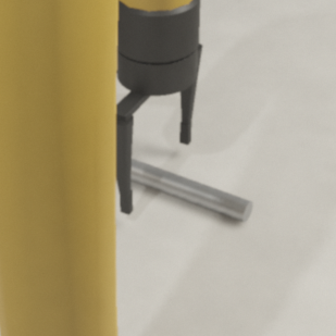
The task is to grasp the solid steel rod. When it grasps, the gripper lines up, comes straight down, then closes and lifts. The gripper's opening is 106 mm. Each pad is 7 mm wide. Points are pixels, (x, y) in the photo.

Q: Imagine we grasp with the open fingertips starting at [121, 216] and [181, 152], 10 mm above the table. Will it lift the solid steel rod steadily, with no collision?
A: Yes.
